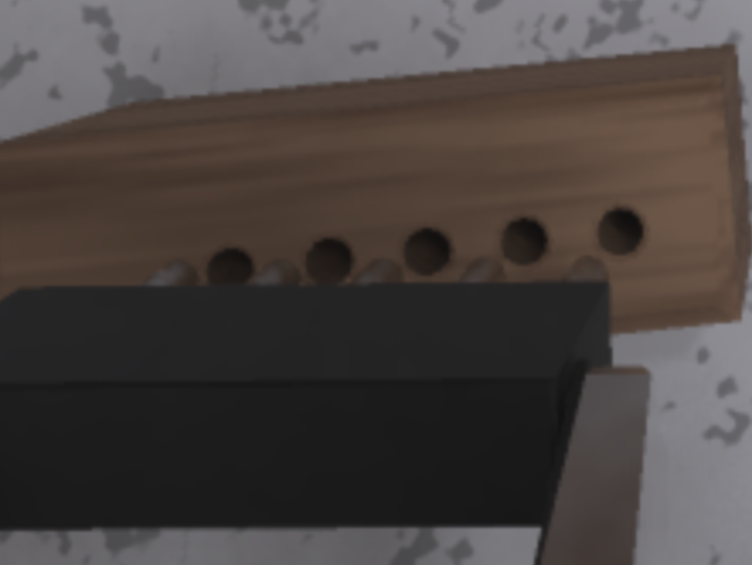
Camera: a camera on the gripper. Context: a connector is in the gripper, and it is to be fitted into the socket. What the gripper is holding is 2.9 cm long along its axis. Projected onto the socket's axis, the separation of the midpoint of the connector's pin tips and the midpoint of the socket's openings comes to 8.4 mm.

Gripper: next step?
Tilt the connector's tail end 4.5° to the right and 7.4° toward the top of the picture, pivoting on its leading end. Roll it 4.0° anticlockwise, as seen from its tail end. Move the connector 1.2 mm to the right. Then push it straight in.

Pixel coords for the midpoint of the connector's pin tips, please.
[383, 277]

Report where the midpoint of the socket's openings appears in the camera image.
[425, 253]

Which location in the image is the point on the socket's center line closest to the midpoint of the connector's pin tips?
[399, 277]

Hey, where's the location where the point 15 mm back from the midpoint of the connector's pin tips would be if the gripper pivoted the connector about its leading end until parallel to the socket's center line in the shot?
[324, 329]

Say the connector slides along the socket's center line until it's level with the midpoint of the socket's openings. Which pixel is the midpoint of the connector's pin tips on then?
[410, 253]
